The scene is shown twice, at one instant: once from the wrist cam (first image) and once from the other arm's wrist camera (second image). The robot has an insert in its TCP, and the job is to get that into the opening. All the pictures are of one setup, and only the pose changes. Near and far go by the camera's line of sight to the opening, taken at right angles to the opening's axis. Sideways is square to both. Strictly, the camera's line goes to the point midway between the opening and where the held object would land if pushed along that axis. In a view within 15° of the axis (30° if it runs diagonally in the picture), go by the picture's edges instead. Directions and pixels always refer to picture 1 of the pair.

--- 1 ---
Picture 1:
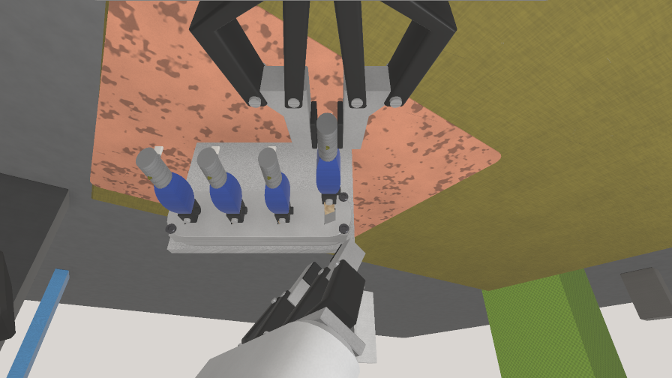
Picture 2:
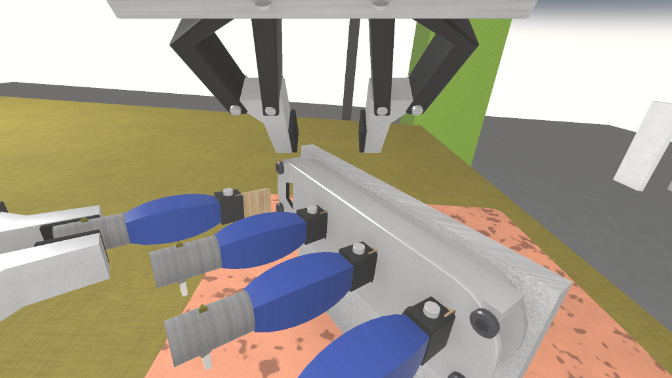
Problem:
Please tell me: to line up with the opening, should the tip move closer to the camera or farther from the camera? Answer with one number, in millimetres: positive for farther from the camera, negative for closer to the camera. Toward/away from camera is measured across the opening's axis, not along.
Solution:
0.0

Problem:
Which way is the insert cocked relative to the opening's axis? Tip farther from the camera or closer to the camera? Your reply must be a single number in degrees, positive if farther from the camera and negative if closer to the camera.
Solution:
0.0

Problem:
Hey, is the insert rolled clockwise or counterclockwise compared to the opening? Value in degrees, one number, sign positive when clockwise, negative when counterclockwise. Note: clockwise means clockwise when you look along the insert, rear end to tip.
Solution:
0.0
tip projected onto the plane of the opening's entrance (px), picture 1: (330, 214)

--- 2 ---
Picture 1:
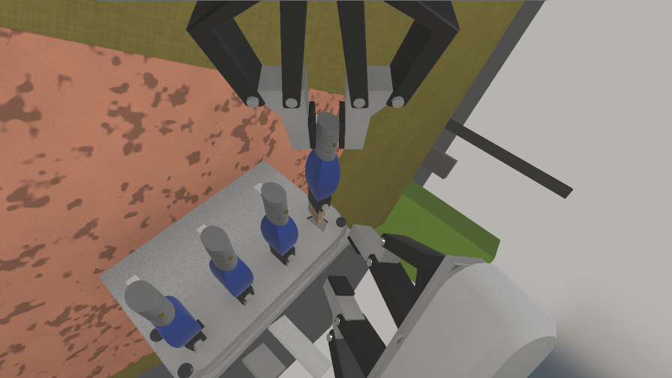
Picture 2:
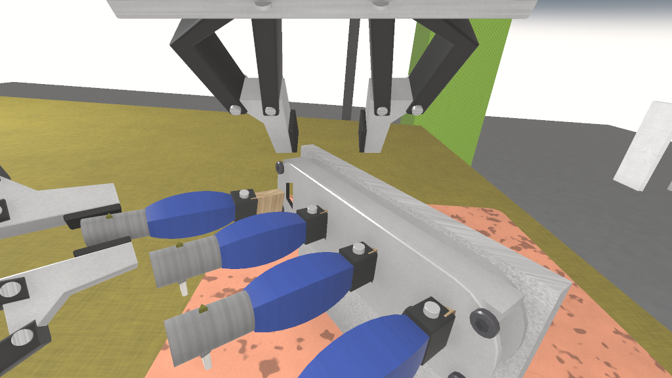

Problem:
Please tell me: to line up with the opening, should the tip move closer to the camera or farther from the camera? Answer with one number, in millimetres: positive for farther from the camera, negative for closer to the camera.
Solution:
-1.3

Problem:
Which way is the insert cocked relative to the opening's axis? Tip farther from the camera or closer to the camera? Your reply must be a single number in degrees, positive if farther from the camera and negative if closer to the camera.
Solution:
-2.1

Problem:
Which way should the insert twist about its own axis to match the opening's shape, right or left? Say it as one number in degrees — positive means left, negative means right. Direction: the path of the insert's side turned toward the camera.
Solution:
-18.0
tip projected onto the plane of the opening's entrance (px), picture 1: (316, 219)

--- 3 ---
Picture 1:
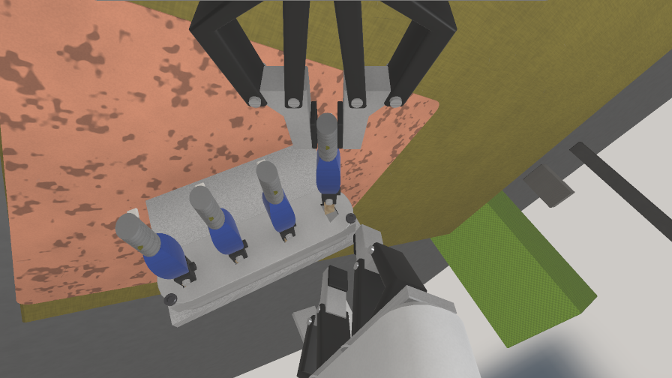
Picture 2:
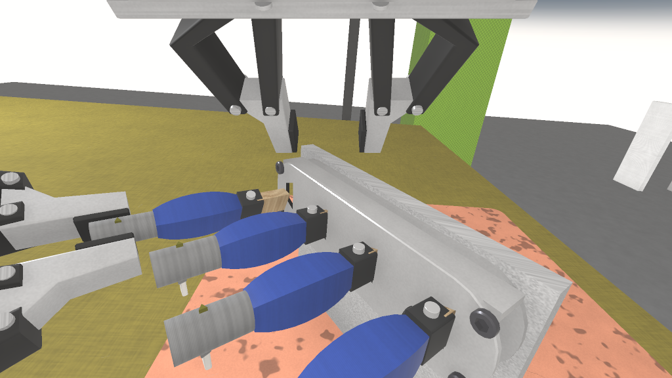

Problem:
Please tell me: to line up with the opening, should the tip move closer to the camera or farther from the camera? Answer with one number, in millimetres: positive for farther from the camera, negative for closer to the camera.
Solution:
-2.3

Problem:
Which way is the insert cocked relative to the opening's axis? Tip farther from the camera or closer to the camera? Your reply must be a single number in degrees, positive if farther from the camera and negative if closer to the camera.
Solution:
+0.9

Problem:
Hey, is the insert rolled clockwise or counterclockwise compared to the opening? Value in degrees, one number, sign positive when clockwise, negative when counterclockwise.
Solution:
+26.3
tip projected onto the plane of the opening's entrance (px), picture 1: (329, 207)

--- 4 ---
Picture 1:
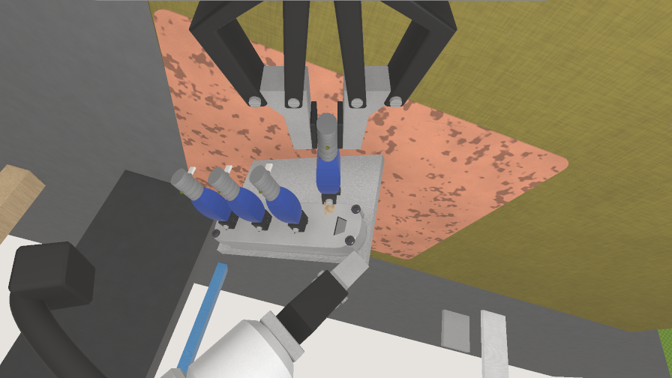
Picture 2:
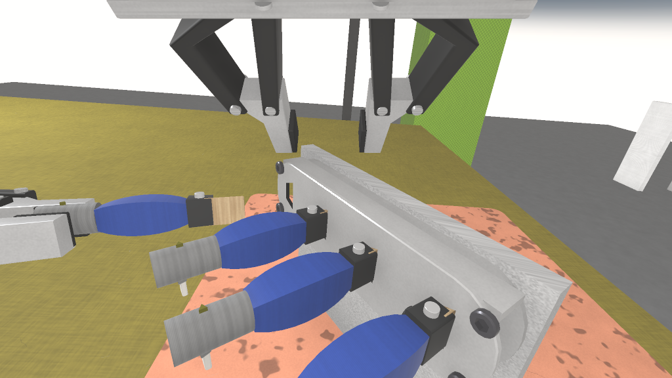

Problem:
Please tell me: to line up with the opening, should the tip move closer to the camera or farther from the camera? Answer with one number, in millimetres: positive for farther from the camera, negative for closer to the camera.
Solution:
-1.8

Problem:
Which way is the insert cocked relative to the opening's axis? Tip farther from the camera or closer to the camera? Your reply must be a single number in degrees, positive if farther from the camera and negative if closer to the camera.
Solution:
+12.5

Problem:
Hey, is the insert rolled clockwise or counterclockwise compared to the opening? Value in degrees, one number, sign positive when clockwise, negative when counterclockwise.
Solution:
-11.4
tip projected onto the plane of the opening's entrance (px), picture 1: (340, 223)
